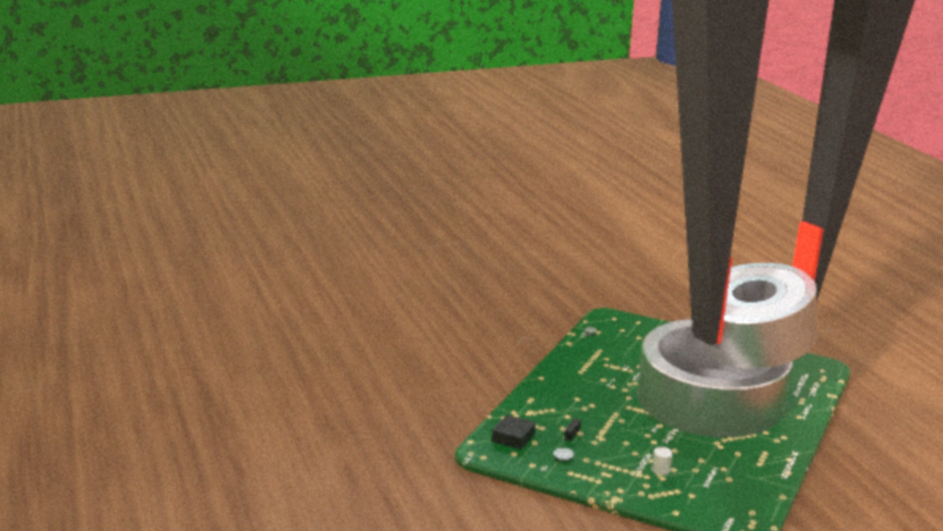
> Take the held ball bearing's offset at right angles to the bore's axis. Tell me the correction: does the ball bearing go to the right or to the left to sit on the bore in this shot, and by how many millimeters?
To the left, 11.3 millimeters

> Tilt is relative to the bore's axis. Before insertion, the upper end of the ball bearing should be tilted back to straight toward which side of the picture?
Right

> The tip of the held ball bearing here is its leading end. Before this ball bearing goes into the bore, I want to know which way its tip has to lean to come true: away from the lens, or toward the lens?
Toward the lens

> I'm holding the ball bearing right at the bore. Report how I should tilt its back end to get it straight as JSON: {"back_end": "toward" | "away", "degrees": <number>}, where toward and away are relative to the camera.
{"back_end": "away", "degrees": 7}

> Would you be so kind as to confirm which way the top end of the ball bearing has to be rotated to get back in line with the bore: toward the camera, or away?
Away
